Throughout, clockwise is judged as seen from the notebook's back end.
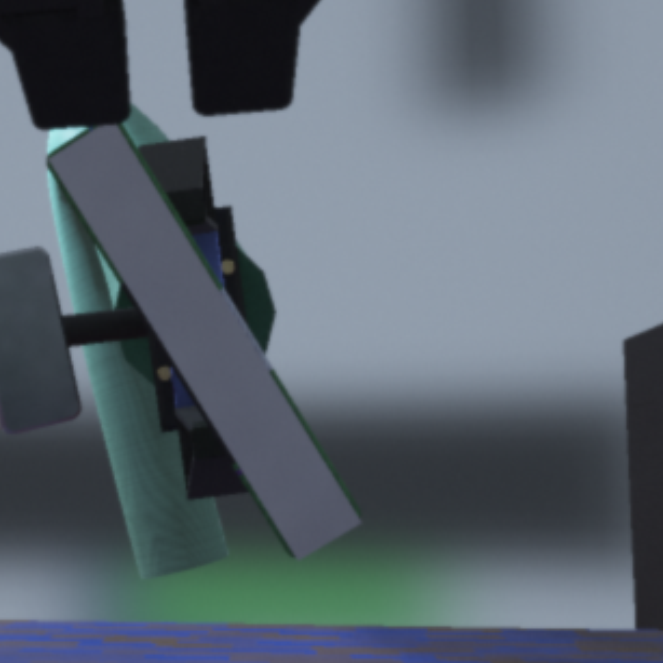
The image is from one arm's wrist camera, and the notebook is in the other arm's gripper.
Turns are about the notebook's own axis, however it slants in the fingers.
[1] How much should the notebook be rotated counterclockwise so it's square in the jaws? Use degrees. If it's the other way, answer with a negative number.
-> 24
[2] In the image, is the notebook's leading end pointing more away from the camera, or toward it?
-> toward
